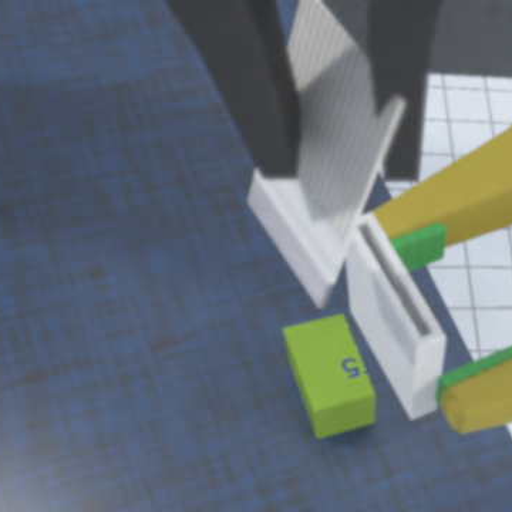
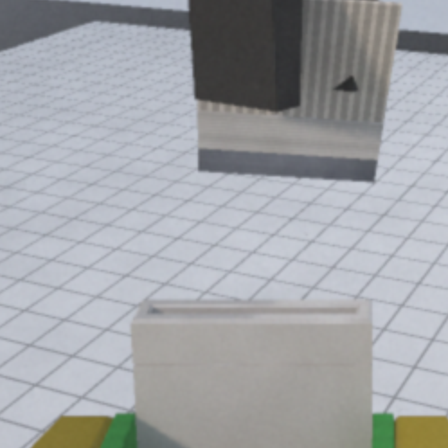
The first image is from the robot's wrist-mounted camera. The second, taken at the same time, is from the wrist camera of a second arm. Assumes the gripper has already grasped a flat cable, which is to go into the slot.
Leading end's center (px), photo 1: [284, 253]
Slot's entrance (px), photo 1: [393, 277]
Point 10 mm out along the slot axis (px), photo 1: [393, 230]
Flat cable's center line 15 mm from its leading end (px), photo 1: [318, 147]
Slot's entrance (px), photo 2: [254, 308]
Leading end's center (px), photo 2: [287, 174]
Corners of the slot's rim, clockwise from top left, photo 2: [153, 304], [356, 304], [356, 312], [149, 312]
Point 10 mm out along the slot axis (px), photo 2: [251, 220]
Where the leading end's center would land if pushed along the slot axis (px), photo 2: [288, 251]
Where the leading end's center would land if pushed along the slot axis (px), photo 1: [294, 298]

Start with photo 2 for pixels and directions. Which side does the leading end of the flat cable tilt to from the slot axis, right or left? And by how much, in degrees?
3° left

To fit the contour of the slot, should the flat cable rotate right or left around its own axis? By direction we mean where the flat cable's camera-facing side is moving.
Left

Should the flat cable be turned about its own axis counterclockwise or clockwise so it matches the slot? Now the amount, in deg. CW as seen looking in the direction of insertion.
2° clockwise

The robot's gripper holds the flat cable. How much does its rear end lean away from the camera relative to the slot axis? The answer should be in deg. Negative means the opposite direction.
-29

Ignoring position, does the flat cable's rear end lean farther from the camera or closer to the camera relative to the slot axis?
Closer

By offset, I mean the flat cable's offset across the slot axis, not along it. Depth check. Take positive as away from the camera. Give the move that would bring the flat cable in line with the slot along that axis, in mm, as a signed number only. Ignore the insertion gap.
-14.5

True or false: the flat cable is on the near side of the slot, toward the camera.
False

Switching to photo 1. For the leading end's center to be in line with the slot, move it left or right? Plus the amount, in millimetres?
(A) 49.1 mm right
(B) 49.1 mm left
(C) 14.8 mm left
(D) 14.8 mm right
D

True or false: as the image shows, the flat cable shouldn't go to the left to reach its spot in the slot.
True
